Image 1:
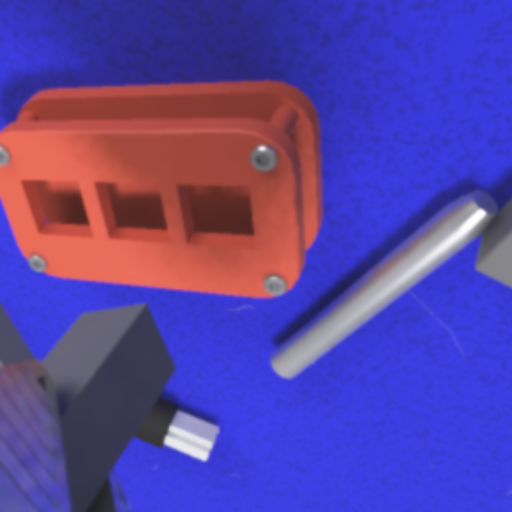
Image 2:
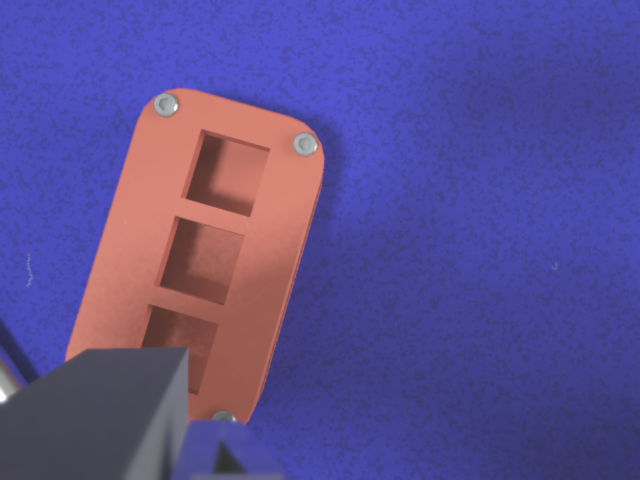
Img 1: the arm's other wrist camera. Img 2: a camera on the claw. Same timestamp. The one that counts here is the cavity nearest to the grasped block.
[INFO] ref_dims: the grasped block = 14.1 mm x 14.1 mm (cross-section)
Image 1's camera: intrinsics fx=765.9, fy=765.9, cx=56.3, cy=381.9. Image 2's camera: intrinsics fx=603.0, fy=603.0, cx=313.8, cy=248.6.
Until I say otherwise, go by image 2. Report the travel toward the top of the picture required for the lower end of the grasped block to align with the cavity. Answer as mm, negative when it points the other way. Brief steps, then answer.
Tip at [138, 396], cavity at [172, 349]
Gap along the axis ≈ 46.0 mm
Pushed straight in, it lands at [199, 357]
Its miss has a component of 8.2 px toward the bottom of the picture
Scale that way ≈ 4.59 px/mm
Offset = 8.2 / 4.59 = 1.8 mm
Answer: 1.8
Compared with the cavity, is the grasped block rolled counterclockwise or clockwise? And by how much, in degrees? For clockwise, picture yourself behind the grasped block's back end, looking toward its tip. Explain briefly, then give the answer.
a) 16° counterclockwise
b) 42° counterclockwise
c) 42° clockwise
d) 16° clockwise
Across its tip, its midline runs from [90, 397] to [184, 395]
Matched to the cavity, that would run from [92, 384] to [182, 407]
So it's rolled about 16° counterclockwise
Answer: a
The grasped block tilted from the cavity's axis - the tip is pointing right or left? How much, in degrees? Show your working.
Tip at [138, 396]
30 mm back along its center line: [90, 467]
If it were straight, that would be at [45, 455]
The difference has a component of 44.2 px right
At about 10.63 px/mm, that's 44.2 / 10.63 = 4.2 mm
Its back end leans asin(4.2 / 30) = 8° that way, so its tip points left
Answer: left, 8°
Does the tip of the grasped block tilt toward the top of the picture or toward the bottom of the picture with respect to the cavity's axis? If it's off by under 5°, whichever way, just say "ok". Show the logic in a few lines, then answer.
Tip at [138, 396]
30 mm back along its center line: [90, 467]
If it were straight, that would be at [45, 455]
The difference has a component of 12.5 px toward the bottom of the picture
At about 10.84 px/mm, that's 12.5 / 10.84 = 1.2 mm
Its back end leans asin(1.2 / 30) = 2° that way, so its tip points toward the top of the picture
Answer: ok
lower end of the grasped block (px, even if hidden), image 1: [129, 339]
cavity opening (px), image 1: [216, 217]
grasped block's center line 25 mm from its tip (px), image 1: [65, 427]
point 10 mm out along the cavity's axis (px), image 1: [201, 245]
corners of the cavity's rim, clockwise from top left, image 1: [176, 184], [249, 186], [256, 249], [187, 244]
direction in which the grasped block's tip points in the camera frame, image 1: [0.48, -0.60, 0.64]
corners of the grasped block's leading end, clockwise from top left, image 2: [91, 351], [185, 349], [184, 440], [90, 444]
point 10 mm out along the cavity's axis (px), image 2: [161, 354]
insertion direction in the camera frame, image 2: [0.00, 0.06, 1.00]
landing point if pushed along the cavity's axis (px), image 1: [213, 193]
